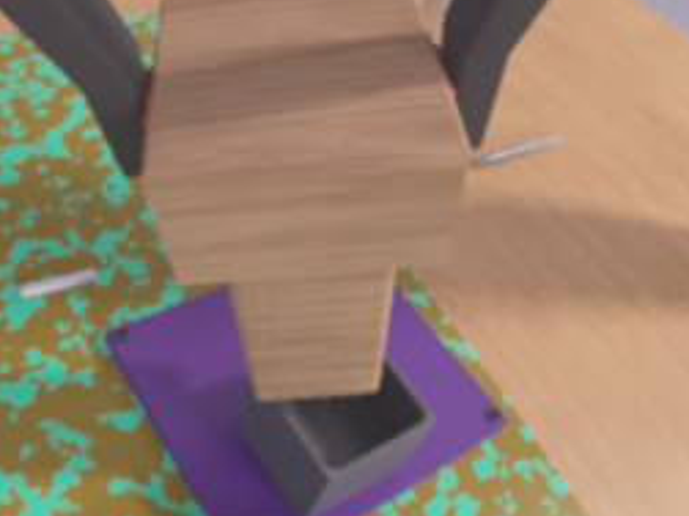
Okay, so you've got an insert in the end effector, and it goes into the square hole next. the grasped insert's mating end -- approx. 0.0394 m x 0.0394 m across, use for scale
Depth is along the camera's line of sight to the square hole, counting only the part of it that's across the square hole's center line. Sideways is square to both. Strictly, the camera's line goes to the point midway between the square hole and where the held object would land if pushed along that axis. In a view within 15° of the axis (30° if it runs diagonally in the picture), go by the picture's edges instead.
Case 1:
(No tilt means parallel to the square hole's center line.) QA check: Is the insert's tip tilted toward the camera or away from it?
The tip is tilted 13° away from the camera.
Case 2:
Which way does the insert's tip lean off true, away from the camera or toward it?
Away
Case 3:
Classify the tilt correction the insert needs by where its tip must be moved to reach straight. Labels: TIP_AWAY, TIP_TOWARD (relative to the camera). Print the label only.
TIP_TOWARD
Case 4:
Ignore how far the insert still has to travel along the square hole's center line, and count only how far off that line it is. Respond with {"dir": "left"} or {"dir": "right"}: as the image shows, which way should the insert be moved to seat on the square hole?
{"dir": "right"}
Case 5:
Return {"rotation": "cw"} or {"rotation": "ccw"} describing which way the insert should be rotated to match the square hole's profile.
{"rotation": "ccw"}
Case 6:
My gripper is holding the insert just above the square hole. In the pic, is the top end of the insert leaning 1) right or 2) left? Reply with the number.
2
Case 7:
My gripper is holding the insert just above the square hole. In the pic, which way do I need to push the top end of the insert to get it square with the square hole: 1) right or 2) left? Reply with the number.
1
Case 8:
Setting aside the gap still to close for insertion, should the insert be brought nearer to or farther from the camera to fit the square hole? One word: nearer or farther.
nearer
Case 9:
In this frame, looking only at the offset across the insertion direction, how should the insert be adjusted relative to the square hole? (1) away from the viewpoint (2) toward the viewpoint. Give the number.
2
